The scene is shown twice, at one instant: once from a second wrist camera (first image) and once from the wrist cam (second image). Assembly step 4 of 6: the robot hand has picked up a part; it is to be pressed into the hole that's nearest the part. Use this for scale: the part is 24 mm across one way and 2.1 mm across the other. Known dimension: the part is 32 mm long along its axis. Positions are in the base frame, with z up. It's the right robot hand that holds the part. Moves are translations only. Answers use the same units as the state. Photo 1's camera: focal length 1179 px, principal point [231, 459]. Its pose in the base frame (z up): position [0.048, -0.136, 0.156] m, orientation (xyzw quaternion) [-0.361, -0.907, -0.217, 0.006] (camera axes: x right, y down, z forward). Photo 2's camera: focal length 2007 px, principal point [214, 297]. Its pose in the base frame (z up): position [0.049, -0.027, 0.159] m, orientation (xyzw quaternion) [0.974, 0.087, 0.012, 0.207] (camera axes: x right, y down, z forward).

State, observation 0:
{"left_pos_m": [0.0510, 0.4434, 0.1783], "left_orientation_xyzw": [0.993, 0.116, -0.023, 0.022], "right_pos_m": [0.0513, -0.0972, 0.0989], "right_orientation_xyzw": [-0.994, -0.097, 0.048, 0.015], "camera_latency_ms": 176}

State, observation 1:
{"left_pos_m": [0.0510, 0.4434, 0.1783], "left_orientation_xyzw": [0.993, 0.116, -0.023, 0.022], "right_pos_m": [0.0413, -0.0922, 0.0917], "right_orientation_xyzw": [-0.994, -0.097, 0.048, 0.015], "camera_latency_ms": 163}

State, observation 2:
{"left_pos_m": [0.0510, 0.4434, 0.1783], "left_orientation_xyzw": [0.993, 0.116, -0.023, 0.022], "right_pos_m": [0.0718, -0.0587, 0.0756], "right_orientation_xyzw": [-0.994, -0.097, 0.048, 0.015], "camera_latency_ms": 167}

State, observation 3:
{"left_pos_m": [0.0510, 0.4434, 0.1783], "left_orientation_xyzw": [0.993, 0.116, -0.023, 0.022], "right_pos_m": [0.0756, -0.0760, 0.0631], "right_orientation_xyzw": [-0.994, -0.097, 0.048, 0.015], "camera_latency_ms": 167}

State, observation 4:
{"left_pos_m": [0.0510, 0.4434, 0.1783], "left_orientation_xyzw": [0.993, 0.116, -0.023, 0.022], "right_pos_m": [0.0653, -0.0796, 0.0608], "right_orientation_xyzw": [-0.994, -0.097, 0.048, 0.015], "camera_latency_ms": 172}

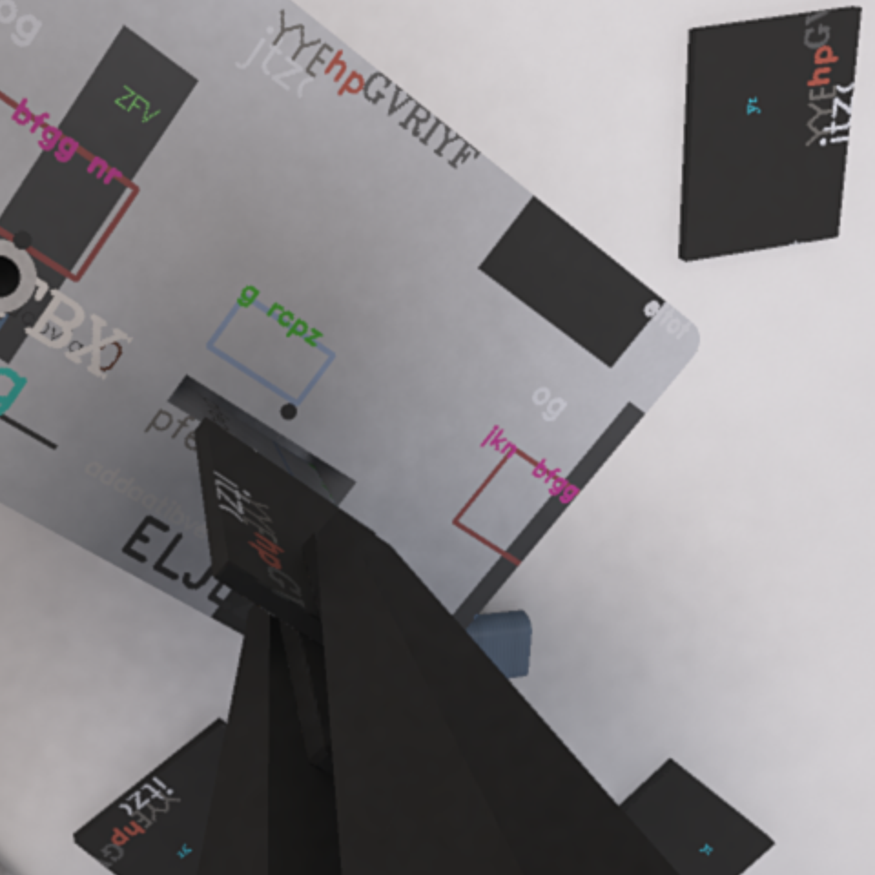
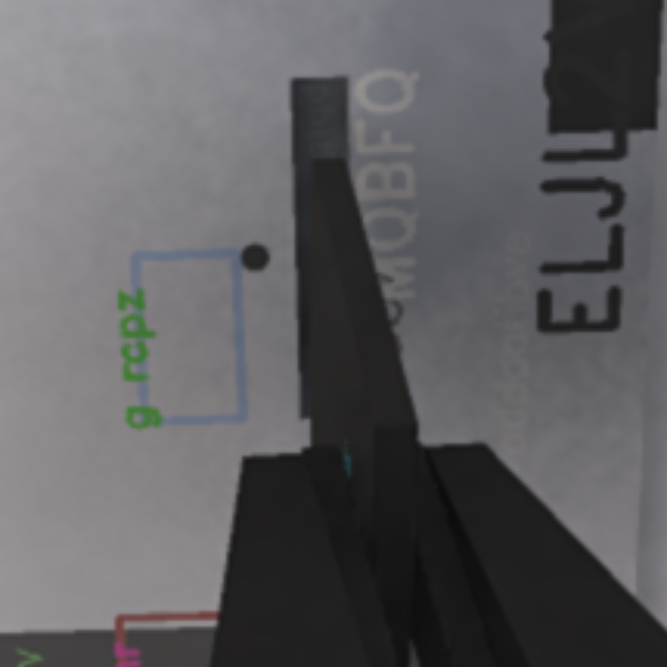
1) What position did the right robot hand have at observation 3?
[0.0756, -0.0760, 0.0631]
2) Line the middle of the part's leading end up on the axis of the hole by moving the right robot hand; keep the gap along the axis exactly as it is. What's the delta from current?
[0.0002, 0.0002, 0.0000]
